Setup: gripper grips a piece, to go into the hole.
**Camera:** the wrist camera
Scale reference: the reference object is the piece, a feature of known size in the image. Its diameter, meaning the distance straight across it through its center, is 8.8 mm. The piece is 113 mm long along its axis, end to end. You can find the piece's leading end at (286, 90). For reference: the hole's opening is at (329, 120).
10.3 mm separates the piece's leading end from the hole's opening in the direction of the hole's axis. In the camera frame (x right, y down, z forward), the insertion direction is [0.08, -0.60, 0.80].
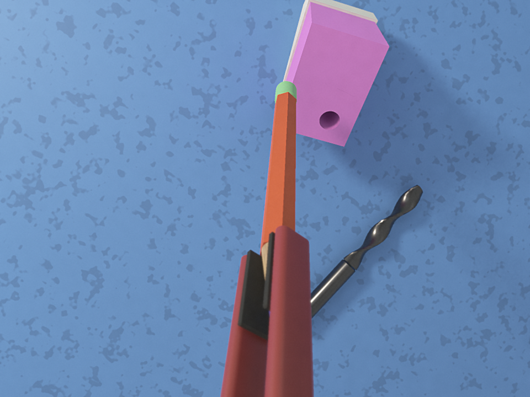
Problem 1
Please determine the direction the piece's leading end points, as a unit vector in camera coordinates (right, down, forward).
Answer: [0.07, -0.63, 0.78]
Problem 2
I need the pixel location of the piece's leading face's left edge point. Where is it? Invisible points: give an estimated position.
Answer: (278, 90)
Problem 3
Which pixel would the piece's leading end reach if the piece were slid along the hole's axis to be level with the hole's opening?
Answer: (287, 81)
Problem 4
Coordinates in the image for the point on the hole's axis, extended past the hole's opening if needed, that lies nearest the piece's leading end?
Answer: (330, 130)
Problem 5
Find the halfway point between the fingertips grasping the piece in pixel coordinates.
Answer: (274, 250)
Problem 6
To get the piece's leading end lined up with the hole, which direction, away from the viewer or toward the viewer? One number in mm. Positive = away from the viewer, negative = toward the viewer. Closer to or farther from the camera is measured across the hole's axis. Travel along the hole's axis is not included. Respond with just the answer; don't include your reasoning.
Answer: +20.0
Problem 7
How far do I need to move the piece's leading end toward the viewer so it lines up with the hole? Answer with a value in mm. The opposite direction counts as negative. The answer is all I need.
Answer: -20.0
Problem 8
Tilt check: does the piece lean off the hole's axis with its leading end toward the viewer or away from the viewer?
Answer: toward
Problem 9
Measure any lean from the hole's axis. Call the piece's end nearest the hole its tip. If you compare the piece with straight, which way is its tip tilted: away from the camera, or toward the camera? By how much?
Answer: Toward the camera, 2 degrees
